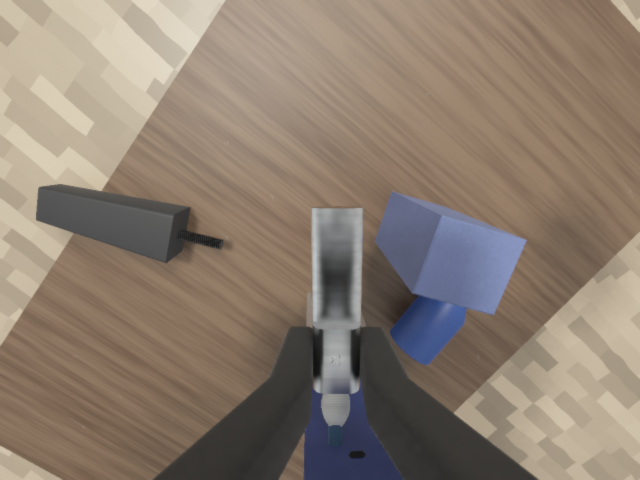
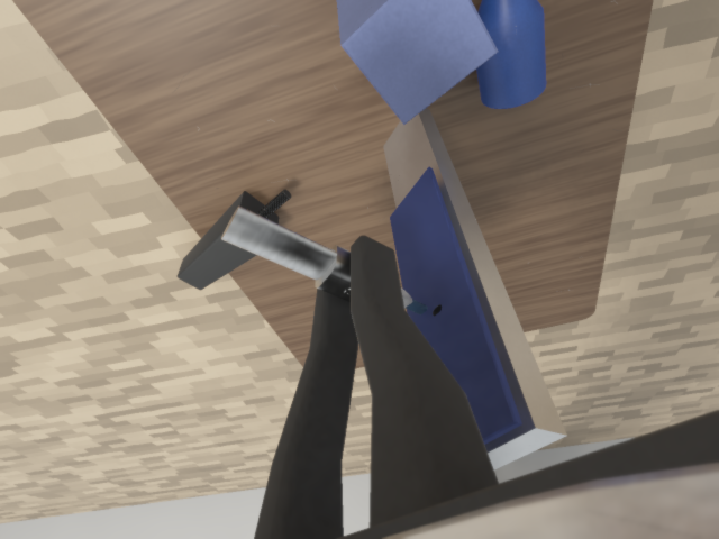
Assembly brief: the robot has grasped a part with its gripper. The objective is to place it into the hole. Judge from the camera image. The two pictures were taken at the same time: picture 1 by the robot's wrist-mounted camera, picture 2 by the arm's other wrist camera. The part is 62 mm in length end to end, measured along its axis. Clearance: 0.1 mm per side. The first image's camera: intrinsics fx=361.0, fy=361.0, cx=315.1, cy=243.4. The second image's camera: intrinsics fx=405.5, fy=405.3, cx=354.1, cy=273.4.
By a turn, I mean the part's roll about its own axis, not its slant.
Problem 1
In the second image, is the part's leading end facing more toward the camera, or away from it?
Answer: Away
